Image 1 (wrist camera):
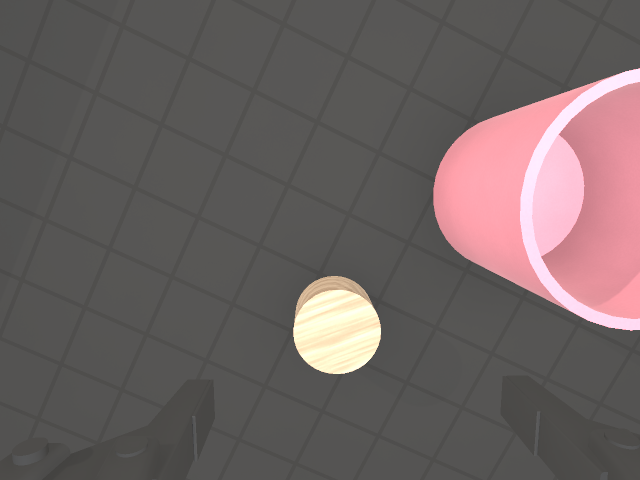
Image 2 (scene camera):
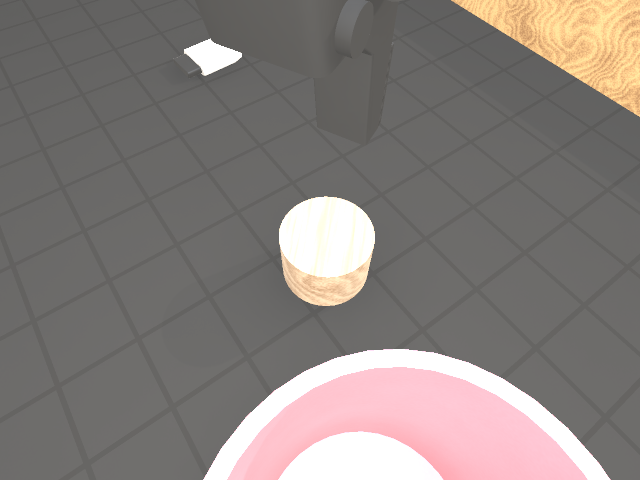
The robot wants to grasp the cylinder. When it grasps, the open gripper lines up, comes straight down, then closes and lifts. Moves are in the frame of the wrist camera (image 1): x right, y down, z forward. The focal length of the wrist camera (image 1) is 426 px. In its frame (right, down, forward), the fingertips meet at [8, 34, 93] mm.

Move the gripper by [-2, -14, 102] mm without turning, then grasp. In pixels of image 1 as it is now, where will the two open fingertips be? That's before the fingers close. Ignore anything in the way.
[264, 285] and [401, 284]

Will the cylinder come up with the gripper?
No.

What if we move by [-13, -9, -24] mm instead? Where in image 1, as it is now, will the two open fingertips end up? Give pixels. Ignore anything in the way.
[97, 398] and [482, 393]

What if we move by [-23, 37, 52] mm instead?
[183, 450] and [368, 447]
